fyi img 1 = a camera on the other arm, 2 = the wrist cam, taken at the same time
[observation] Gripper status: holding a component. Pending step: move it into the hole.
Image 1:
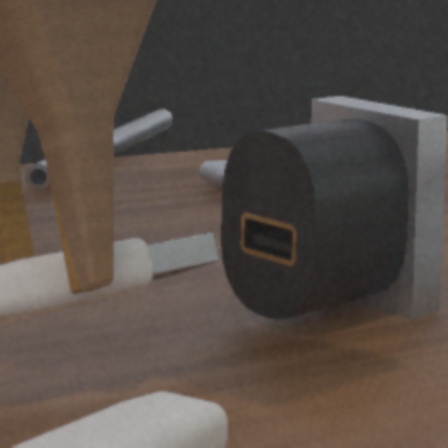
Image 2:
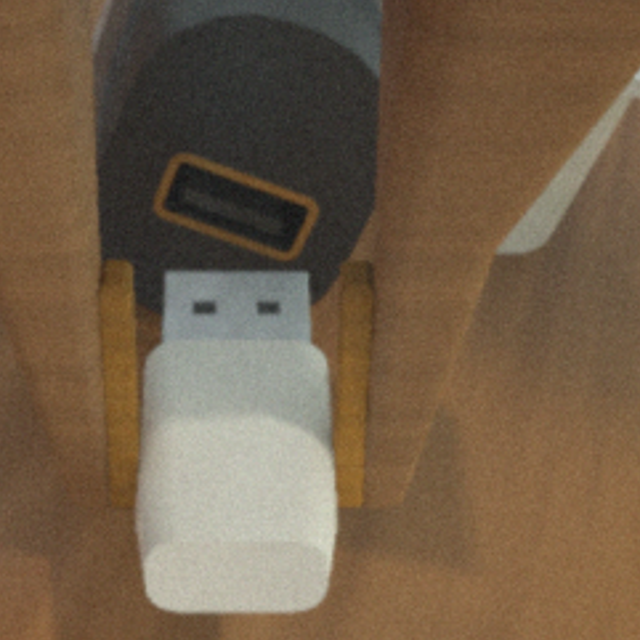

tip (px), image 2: [236, 293]
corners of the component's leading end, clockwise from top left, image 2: [165, 270], [307, 270], [306, 316], [166, 316]
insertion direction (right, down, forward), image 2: [0.00, -0.71, 0.70]
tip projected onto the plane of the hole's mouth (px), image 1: [268, 238]
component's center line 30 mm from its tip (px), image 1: [11, 291]
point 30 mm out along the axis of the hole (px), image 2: [236, 405]
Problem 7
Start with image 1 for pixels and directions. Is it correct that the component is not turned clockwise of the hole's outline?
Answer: Yes
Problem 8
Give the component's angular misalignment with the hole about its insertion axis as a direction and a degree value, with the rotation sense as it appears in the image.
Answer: anticlockwise 22 deg
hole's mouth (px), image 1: [268, 238]
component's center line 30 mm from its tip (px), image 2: [236, 520]
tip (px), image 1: [195, 253]
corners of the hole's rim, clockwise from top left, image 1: [244, 217], [293, 230], [292, 261], [243, 247]
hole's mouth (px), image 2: [236, 208]
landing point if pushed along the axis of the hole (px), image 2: [236, 207]
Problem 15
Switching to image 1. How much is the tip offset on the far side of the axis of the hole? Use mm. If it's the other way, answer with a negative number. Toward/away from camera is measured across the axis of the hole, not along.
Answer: 0.0
